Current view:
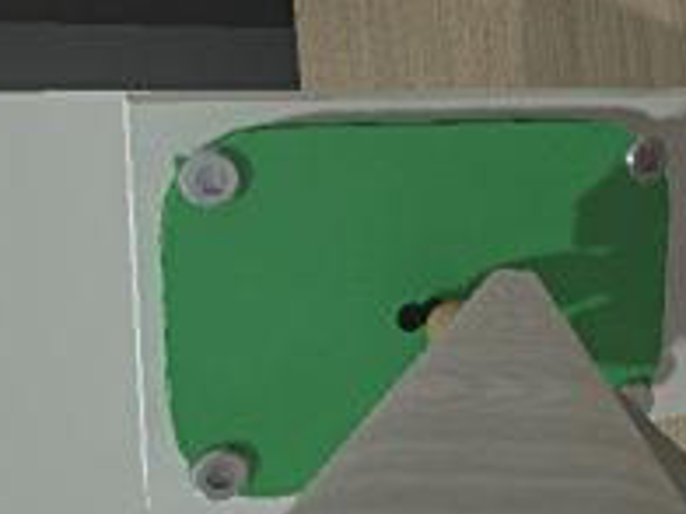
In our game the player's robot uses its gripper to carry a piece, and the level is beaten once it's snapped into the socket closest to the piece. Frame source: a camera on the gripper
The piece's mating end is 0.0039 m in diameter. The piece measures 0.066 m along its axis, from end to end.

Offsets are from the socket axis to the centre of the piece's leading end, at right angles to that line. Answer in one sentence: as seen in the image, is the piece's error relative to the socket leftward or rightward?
Its error is rightward.

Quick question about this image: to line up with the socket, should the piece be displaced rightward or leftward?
It should be displaced leftward.

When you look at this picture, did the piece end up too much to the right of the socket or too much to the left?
right

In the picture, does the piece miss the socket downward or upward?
It misses upward in the picture.
